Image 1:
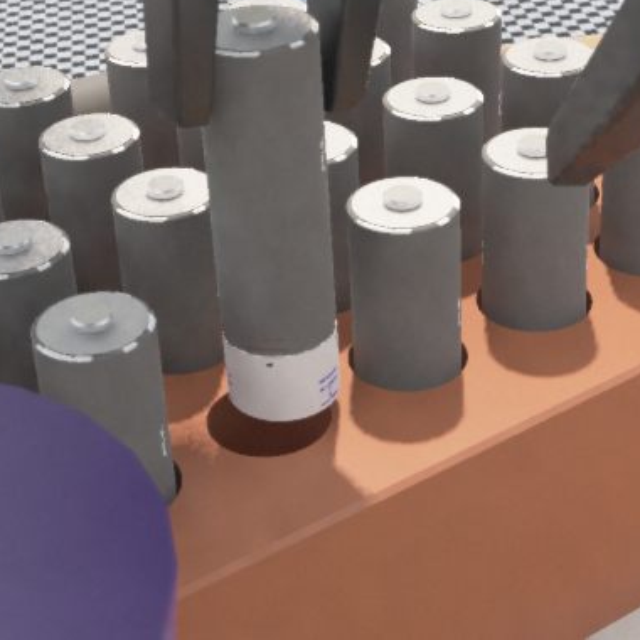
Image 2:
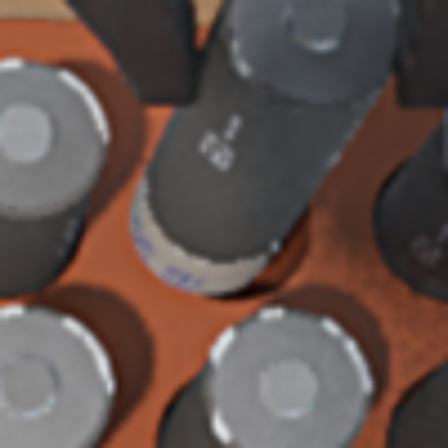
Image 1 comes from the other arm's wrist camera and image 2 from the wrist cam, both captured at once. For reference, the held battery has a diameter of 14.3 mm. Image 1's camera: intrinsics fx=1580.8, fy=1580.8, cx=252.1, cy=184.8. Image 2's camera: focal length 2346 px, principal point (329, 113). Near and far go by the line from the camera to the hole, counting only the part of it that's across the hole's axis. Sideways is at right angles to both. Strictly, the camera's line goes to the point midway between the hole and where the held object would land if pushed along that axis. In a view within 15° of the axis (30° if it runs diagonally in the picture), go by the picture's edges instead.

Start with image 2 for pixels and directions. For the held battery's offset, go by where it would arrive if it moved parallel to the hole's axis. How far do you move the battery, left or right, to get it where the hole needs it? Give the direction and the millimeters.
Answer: 2 mm right

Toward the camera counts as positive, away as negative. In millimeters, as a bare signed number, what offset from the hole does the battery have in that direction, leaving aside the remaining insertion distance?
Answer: 2
